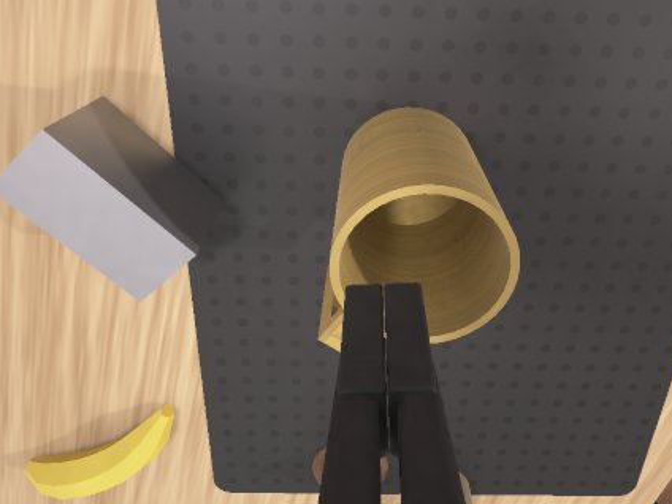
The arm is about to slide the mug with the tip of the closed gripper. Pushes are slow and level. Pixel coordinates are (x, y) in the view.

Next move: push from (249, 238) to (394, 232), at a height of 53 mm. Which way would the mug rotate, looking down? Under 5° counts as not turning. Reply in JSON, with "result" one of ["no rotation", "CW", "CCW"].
{"result": "no rotation"}
